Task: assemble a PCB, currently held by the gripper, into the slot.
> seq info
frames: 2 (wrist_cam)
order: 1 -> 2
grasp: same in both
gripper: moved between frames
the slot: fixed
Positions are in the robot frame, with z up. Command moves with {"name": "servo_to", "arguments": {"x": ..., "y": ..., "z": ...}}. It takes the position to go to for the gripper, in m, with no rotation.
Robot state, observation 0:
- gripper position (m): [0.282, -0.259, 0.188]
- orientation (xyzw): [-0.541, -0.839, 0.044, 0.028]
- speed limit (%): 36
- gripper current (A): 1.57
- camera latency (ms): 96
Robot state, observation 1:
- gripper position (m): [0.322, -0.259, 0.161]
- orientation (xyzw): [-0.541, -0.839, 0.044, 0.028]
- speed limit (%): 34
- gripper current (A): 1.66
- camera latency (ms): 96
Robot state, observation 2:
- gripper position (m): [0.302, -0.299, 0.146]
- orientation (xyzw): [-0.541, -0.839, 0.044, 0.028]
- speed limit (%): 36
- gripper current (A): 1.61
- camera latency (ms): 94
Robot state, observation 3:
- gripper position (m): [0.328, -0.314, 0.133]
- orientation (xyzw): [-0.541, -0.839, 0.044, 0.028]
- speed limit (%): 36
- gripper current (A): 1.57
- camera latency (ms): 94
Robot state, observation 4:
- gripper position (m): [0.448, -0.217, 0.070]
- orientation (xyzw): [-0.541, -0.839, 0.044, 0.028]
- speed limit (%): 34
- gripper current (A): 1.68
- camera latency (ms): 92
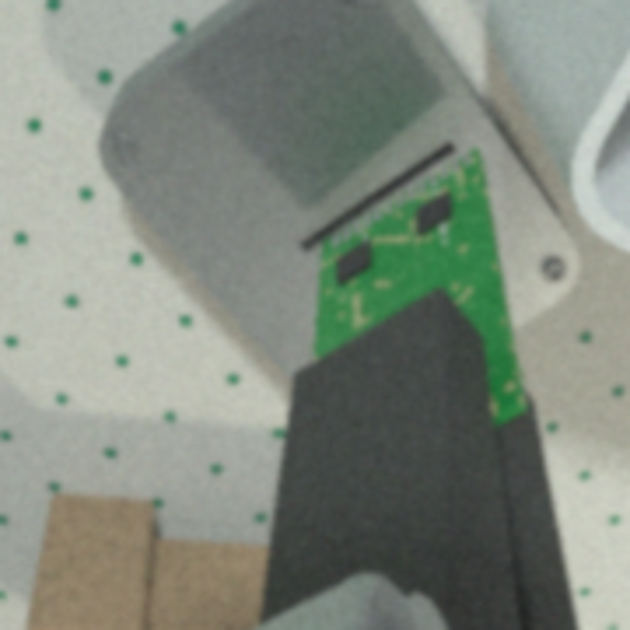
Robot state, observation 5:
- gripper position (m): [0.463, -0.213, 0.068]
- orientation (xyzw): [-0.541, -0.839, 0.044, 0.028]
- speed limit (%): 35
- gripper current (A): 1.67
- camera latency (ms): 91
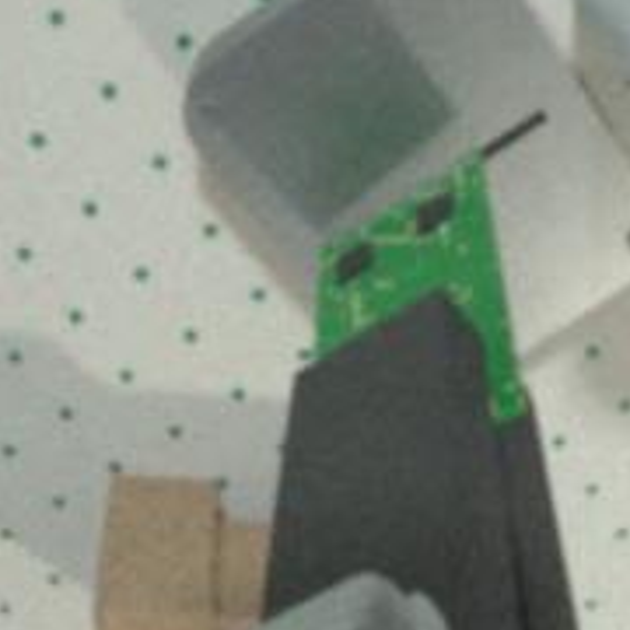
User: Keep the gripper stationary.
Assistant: {"name": "servo_to", "arguments": {"x": 0.463, "y": -0.213, "z": 0.068}}
